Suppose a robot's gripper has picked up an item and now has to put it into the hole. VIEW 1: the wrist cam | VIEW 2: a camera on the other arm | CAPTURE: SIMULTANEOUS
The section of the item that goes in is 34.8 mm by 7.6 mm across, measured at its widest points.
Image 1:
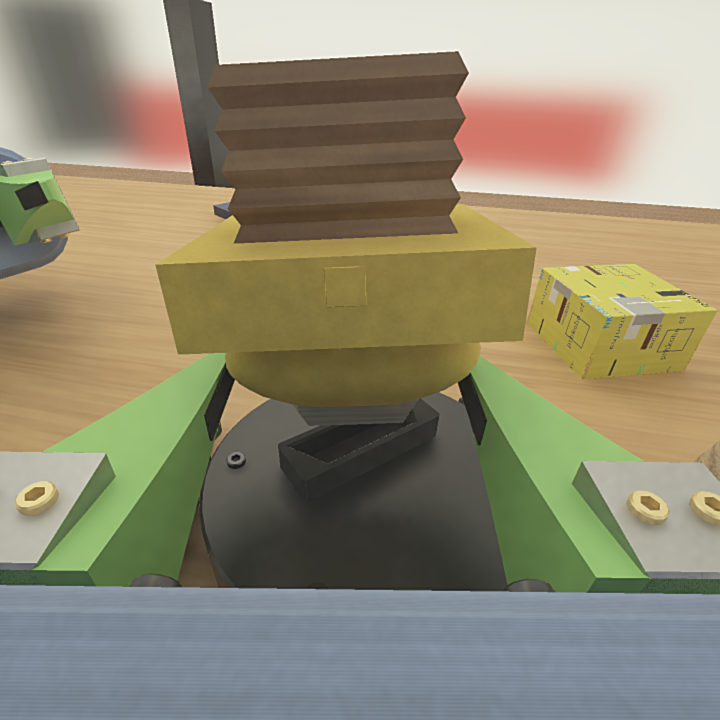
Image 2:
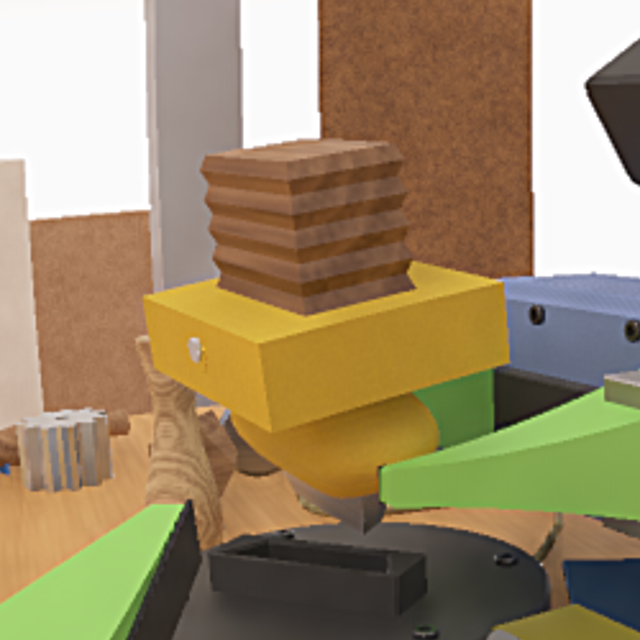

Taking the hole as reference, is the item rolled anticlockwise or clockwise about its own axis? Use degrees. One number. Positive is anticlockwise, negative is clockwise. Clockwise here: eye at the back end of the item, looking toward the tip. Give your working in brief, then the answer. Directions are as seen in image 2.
Across its tip, its midline runs from [327, 513] to [354, 503]
Matched to the hole, that would run from [333, 514] to [348, 501]
So it's rolled about 34° clockwise
Answer: -34
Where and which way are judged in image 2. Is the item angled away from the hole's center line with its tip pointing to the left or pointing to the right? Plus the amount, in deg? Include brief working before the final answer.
Tip at [340, 508]
50 mm back along its center line: [308, 267]
If it were straight, that would be at [330, 261]
The difference has a component of 22.0 px to the left
At about 5.2 px/mm, that's 22.0 / 5.2 = 4.2 mm
Its back end leans asin(4.2 / 50) = 5° that way, so its tip points to the right
Answer: right, 5 degrees
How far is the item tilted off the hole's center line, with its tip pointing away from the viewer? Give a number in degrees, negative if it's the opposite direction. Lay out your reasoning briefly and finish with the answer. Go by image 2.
If it were straight, the item would be seen about 74° from end-on
It's seen about 67° from end-on
Its back end leans 74 - 67 = 7° toward the viewer, so its tip points away from the viewer
Answer: 7
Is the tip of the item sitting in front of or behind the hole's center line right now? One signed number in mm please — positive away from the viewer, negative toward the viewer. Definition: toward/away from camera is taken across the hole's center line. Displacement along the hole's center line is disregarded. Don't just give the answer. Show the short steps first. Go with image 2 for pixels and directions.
Image 2: tip at [340, 508], hole at [314, 554]
Image 1: tip at [355, 416], hole at [362, 428]
Let g be the gap along the axis, d the offset away from image 2's camera, and s the offset to the right in image 2
s ≈ 5.9 mm
In image 2 it looks 9.0 mm out along the axis: 0.95 g + 0.32 d = 9.0
In image 1 it looks -1.9 mm across the axis (right is positive): 0.92 d - 0.4 s = -1.9
Solving: g = 9.3 mm, d = 0.5 mm
Answer: 0.5
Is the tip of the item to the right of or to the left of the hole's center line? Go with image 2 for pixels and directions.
right
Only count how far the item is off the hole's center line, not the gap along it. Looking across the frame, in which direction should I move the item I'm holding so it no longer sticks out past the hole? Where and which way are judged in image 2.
To the left.
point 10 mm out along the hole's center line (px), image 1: [364, 400]
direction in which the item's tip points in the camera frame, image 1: [0.05, 0.89, 0.45]
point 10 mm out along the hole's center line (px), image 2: [311, 507]
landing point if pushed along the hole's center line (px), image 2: [343, 551]
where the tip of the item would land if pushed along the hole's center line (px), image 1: [354, 443]
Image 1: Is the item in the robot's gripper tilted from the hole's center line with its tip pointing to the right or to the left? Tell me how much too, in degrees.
right, 4 degrees
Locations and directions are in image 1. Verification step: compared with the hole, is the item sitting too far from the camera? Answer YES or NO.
NO
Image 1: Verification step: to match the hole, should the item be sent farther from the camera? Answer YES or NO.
YES
